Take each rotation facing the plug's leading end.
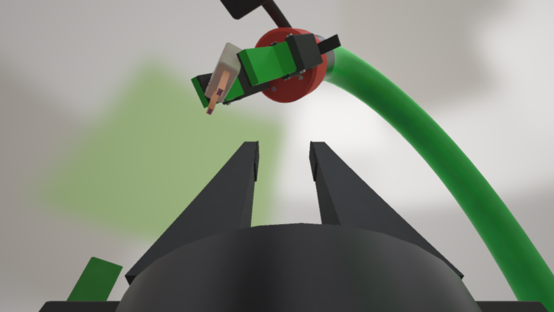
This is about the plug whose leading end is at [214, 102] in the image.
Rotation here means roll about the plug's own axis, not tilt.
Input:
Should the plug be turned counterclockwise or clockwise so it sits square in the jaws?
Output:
Clockwise

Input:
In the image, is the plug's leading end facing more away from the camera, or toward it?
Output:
Toward
